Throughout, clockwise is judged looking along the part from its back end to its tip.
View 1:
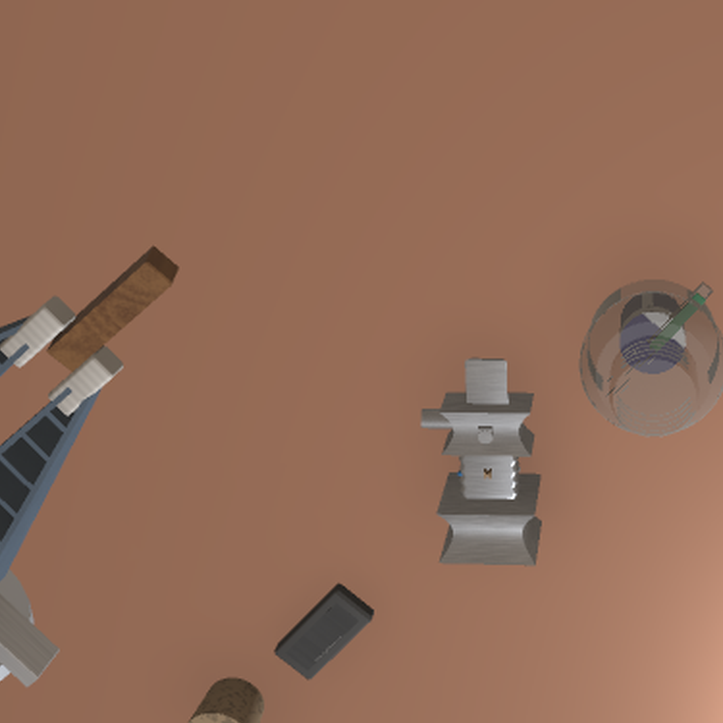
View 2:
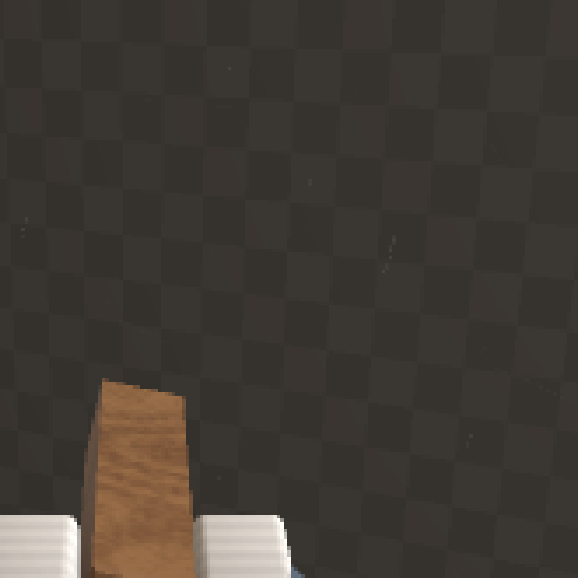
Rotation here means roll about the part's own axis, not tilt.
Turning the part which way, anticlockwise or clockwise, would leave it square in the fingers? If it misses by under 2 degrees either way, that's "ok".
anticlockwise
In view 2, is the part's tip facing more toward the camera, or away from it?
away
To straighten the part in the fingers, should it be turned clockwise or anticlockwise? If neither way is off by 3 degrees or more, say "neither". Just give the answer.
anticlockwise
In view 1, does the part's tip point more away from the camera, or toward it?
toward
